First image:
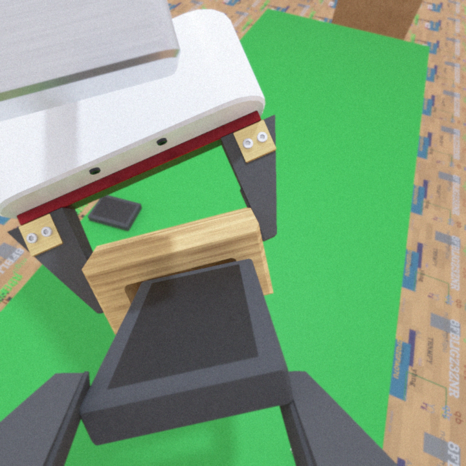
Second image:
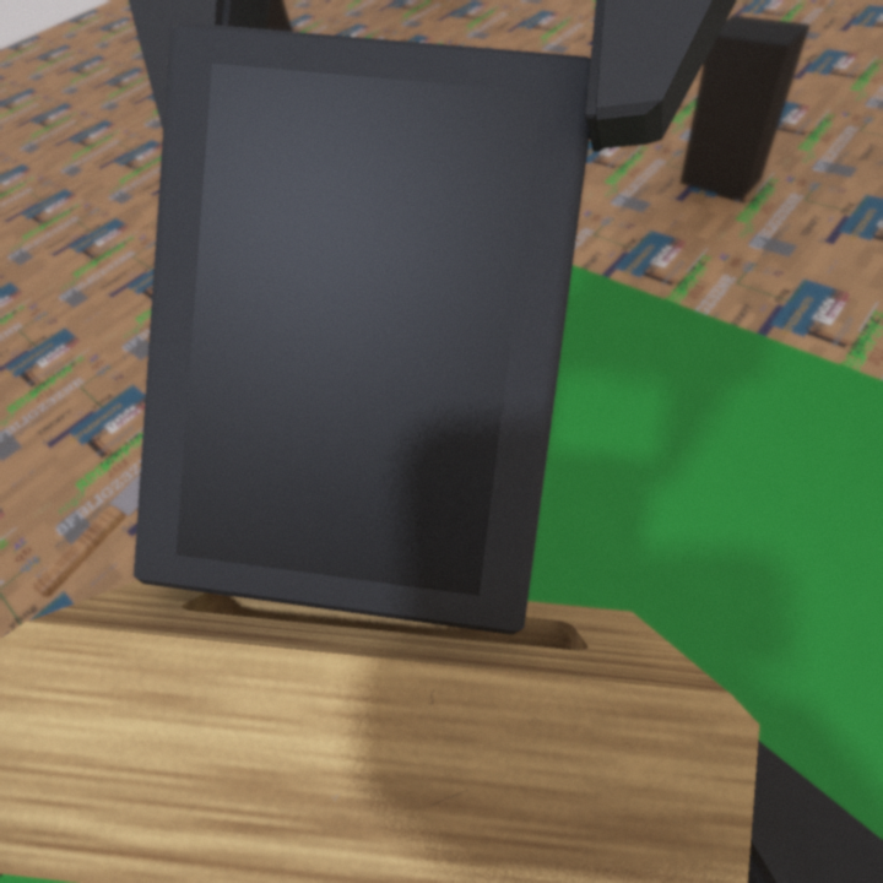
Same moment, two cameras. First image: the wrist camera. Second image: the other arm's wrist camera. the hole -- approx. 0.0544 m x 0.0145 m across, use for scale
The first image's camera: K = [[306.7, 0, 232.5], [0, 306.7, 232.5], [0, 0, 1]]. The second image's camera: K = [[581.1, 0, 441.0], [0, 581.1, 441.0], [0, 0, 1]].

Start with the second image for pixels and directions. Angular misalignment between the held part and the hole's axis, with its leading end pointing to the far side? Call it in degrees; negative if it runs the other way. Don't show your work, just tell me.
7

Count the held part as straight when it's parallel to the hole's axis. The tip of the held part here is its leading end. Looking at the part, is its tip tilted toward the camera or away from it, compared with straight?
away

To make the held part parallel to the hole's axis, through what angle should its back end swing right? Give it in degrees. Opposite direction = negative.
0

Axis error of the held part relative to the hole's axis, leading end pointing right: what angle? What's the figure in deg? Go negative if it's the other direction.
0

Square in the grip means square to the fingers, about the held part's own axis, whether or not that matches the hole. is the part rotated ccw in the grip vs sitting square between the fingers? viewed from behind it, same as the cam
yes

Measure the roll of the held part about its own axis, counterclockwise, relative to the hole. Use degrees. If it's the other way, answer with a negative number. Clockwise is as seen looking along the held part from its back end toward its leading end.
-2

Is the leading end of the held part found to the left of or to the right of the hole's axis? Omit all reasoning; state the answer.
Left

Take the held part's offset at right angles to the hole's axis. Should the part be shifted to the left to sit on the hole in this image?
No
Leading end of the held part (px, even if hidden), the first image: (199, 281)
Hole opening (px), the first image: (183, 283)
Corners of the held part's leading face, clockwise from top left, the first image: (143, 282), (249, 259), (254, 280), (149, 302)
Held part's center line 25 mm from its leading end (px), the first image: (196, 309)
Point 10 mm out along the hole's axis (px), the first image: (183, 296)
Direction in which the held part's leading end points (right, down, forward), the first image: [-0.06, -0.29, 0.95]
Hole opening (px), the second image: (387, 615)
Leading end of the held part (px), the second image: (334, 594)
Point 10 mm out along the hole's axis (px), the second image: (394, 545)
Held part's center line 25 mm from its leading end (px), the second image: (351, 418)
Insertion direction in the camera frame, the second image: [-0.09, 0.99, -0.04]
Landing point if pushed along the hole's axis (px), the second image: (332, 611)
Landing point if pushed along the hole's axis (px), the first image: (199, 278)

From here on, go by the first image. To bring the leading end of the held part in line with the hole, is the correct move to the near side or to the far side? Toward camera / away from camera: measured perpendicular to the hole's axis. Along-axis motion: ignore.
Far side
